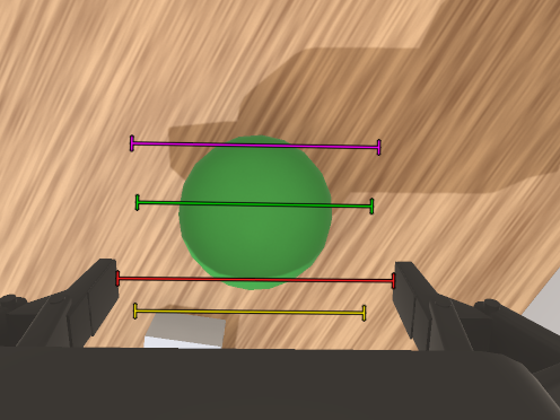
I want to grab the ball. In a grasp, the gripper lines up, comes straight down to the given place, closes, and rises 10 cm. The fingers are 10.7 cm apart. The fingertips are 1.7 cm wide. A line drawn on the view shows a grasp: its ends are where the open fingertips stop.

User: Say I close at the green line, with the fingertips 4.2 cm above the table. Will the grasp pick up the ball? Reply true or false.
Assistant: true
